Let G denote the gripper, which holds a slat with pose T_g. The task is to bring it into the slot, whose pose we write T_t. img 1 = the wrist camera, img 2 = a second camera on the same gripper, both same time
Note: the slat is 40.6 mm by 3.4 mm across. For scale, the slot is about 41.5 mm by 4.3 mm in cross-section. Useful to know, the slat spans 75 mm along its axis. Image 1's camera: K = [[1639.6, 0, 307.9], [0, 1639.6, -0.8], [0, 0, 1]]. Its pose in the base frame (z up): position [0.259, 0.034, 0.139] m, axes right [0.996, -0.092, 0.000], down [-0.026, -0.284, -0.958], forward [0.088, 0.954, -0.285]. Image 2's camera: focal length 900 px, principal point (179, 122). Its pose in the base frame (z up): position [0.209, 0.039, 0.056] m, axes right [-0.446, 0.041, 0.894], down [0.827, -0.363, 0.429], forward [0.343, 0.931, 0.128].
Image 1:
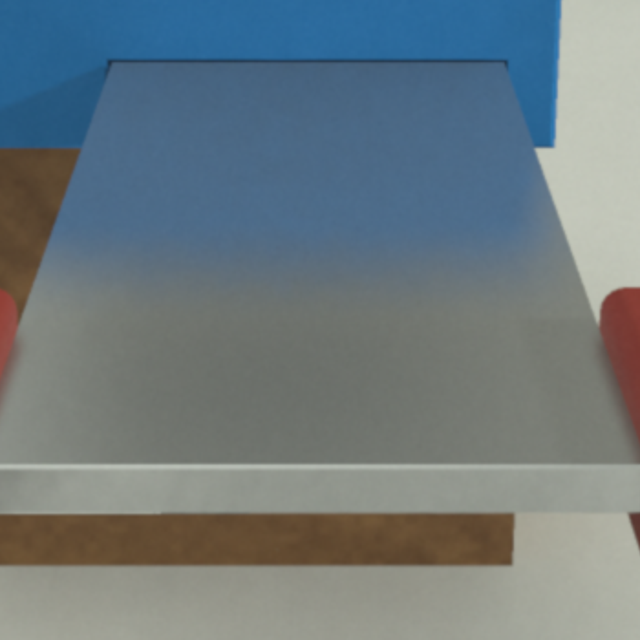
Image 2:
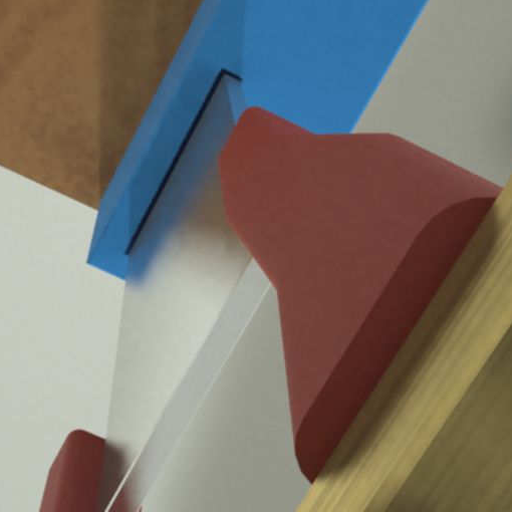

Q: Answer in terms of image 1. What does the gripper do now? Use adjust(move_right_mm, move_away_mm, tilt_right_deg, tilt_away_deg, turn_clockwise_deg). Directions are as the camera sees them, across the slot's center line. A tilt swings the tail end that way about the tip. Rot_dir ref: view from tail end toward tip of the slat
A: adjust(-0.2, 0.4, 0, 0, 0)
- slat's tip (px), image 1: (308, 77)
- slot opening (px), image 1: (306, 80)
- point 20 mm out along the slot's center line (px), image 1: (306, 152)
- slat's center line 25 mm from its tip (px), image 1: (308, 169)
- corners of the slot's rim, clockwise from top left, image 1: (106, 60), (506, 60), (505, 99), (107, 99)
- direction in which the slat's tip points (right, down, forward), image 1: [0.00, -0.29, 0.96]
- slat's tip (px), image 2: (183, 170)
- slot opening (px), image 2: (181, 168)
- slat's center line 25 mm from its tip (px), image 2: (183, 222)
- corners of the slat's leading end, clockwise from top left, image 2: (224, 73), (240, 81), (144, 261), (128, 254)
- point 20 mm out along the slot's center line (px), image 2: (181, 208)
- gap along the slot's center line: 0.2 mm
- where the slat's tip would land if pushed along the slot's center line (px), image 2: (183, 170)
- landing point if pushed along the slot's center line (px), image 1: (308, 76)
